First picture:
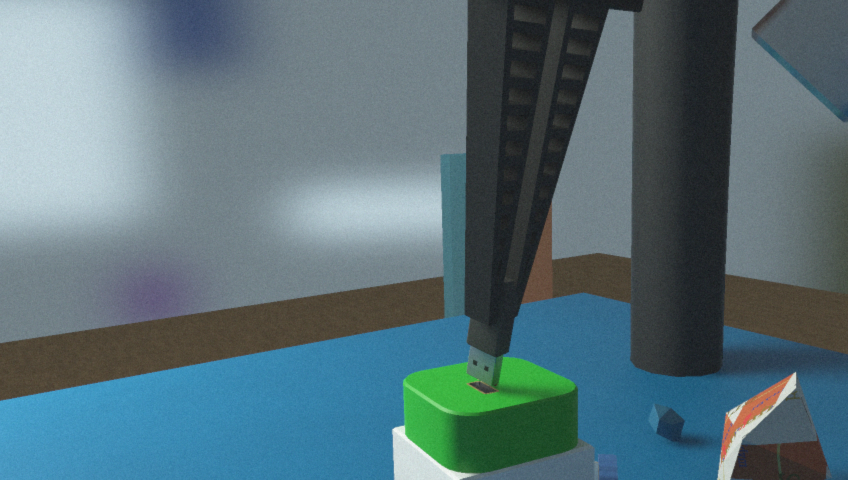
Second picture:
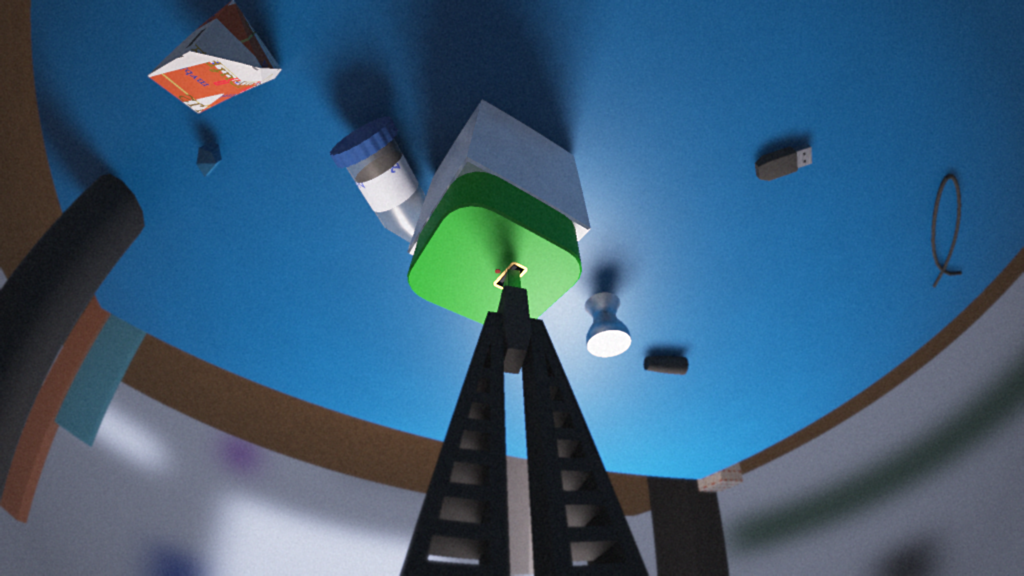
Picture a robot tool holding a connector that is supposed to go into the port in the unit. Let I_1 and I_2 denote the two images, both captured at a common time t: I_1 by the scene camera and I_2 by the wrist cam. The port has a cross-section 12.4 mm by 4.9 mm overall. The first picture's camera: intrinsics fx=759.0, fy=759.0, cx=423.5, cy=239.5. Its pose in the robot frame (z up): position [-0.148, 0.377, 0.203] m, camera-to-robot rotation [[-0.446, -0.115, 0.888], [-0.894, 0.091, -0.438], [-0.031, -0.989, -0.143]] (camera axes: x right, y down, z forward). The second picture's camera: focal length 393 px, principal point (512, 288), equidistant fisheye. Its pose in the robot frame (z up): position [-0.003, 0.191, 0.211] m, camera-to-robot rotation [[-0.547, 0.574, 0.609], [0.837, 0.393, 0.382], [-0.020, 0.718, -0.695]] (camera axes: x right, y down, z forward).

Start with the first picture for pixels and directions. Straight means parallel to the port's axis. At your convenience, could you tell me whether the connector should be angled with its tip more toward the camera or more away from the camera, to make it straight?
Toward
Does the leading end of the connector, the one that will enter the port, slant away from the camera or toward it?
away
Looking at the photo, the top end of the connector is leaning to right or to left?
right
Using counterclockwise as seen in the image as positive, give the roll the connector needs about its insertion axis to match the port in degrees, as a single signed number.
-20.5
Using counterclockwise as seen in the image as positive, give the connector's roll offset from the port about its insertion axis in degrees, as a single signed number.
20.5
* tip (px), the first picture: (482, 378)
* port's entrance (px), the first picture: (482, 387)
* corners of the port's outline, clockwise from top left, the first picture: (468, 383), (479, 381), (497, 391), (485, 393)
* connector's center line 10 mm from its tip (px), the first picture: (486, 353)
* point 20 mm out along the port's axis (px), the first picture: (481, 333)
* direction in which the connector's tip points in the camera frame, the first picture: [-0.13, 0.95, 0.29]
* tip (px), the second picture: (509, 283)
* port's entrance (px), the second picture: (510, 276)
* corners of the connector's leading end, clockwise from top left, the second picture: (507, 268), (520, 270), (512, 298), (500, 296)
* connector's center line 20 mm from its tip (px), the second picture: (511, 318)
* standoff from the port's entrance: 3 mm
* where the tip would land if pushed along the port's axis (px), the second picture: (510, 276)
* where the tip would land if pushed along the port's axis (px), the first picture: (482, 387)
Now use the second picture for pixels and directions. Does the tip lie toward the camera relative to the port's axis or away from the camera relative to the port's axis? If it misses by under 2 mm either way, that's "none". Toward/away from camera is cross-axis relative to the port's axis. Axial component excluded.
none
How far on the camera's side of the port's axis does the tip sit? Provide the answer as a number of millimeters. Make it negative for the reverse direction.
0
